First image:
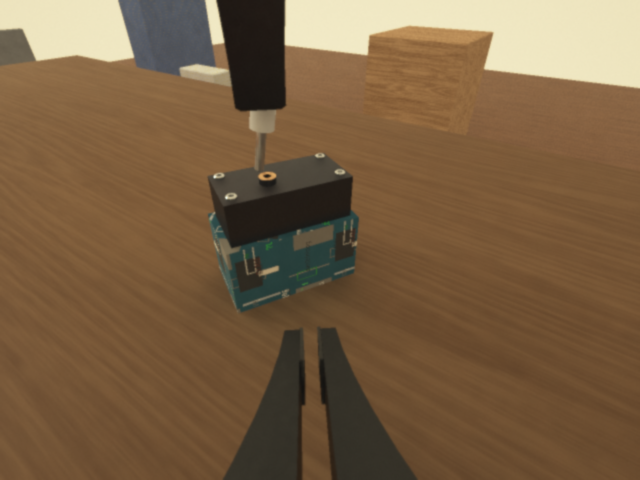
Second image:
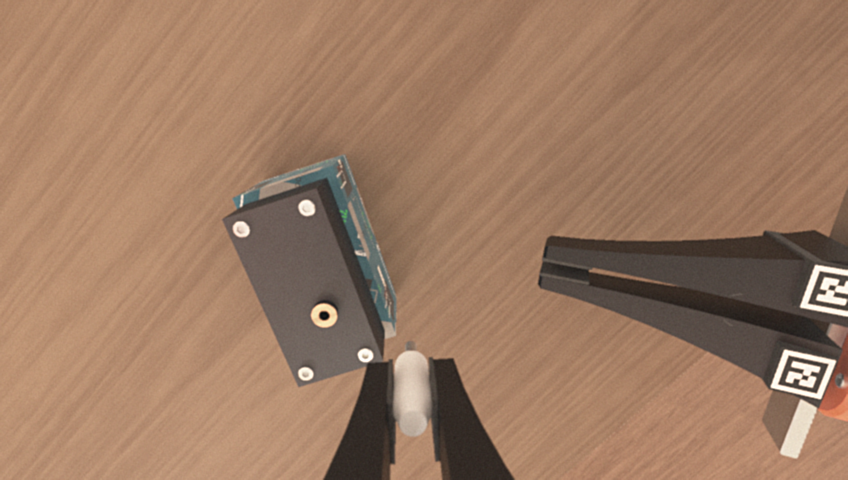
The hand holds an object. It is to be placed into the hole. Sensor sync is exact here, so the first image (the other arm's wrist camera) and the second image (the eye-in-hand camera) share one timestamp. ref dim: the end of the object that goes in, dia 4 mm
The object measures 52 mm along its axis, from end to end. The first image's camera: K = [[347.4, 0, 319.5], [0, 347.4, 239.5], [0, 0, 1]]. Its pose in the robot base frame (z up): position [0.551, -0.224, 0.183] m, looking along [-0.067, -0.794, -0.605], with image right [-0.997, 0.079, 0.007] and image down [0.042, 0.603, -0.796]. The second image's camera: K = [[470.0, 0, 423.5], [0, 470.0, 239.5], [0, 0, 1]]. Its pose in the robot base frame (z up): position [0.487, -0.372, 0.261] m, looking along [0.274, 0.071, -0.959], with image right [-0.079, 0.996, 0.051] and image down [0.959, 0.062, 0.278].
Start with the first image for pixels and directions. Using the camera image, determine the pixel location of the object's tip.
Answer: [259, 170]
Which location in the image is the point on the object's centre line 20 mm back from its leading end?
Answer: [262, 123]
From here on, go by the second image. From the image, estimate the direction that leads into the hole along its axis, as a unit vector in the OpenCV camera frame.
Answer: [-0.05, -0.28, 0.96]
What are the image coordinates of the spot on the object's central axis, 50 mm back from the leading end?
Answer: [412, 419]
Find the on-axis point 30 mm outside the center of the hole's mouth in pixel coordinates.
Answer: [309, 356]
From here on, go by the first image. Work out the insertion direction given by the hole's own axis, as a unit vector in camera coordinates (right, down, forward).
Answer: [-0.01, 0.80, 0.60]
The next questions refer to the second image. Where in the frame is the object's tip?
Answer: [410, 345]
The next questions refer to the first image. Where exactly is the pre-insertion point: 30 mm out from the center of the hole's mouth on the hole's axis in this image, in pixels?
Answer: [262, 119]
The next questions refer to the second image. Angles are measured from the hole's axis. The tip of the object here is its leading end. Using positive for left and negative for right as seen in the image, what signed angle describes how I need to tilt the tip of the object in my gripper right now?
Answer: 2°
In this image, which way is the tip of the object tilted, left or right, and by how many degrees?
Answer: Right, 2 degrees
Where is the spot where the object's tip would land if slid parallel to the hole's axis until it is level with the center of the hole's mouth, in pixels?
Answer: [409, 321]
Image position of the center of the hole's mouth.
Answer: [324, 315]
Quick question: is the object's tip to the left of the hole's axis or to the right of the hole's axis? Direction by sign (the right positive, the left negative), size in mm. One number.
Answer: 32
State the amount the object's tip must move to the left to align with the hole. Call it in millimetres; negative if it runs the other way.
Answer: 32
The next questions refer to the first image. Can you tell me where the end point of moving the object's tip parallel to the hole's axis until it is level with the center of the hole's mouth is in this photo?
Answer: [263, 207]
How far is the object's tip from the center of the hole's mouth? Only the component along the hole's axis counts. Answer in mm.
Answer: 19 mm
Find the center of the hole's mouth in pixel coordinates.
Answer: [267, 176]
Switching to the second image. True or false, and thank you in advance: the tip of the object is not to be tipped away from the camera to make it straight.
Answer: True
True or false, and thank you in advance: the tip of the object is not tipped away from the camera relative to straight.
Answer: False
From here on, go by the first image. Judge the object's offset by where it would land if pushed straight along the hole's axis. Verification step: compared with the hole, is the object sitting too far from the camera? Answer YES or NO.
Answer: NO
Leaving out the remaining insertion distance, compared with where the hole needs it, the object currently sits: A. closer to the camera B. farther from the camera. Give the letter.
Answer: A
